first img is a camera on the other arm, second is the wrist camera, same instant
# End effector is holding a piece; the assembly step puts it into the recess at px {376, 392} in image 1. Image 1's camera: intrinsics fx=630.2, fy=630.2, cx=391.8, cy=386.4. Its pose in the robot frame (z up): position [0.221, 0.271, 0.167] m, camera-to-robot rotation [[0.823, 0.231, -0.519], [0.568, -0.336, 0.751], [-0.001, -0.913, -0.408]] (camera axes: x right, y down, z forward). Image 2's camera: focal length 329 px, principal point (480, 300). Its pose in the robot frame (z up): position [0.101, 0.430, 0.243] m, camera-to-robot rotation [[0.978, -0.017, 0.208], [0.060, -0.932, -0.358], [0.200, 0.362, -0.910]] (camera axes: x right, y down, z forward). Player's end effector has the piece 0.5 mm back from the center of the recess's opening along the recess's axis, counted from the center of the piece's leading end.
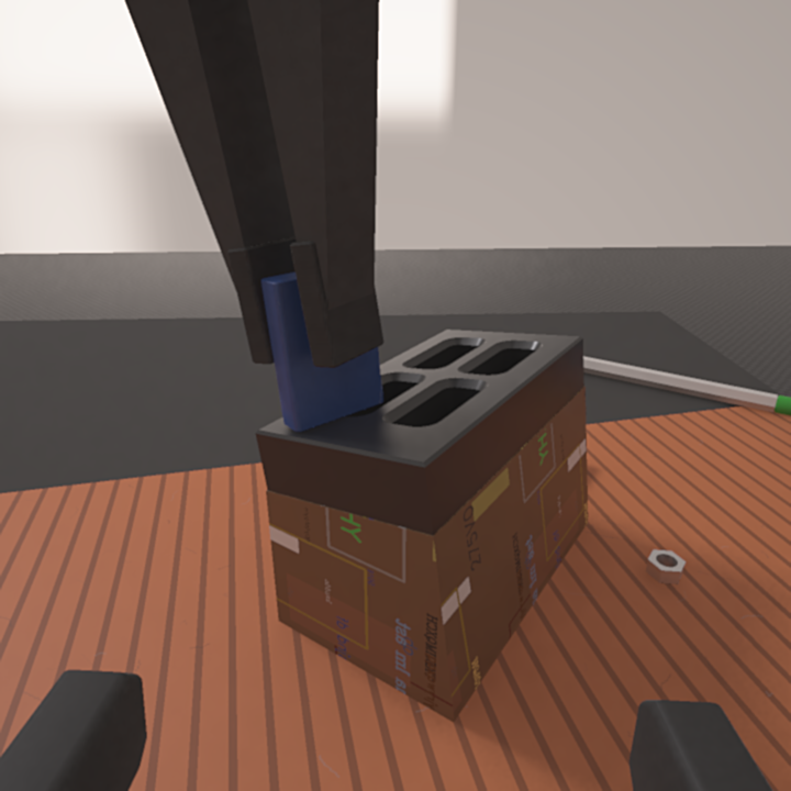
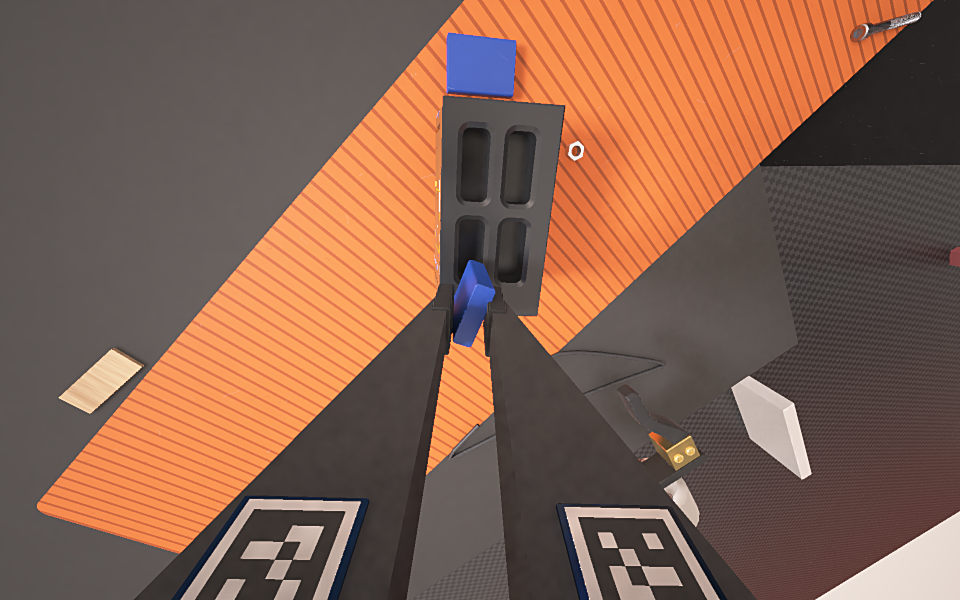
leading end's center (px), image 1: (335, 412)
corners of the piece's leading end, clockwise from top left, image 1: (282, 423), (368, 394), (385, 402), (297, 433)
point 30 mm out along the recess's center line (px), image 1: (361, 282)
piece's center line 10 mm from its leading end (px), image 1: (330, 375)
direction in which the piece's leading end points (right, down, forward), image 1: [0.08, 0.93, 0.36]
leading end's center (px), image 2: (467, 286)
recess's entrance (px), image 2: (471, 252)
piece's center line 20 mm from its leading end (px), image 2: (470, 301)
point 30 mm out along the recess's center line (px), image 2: (473, 270)
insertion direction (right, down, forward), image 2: [-0.06, -0.36, 0.93]
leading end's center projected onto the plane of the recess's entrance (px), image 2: (467, 285)
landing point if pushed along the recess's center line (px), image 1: (335, 414)
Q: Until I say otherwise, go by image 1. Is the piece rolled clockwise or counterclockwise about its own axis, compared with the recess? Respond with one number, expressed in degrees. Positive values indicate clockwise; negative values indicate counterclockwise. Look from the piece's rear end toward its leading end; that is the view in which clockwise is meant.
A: 19
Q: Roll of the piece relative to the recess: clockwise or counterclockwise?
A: clockwise
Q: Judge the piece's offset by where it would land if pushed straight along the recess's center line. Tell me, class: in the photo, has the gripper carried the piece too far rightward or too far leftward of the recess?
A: It has carried it too far leftward.
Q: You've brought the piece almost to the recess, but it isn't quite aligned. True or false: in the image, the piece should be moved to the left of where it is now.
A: False
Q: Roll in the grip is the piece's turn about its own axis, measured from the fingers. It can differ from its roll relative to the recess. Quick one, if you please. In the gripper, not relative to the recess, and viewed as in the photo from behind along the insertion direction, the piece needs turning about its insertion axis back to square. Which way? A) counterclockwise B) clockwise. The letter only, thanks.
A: A
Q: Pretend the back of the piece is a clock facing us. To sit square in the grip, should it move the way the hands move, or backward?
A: It should move backward, 19°.
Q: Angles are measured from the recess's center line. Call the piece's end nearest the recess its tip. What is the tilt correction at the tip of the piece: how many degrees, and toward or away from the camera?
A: 2° toward the camera
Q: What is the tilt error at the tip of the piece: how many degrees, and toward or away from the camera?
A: 2° away from the camera
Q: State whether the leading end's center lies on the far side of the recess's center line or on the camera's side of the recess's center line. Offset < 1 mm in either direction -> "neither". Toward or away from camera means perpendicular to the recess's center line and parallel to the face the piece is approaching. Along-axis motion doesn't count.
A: camera's side
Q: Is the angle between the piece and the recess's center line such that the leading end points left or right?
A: left
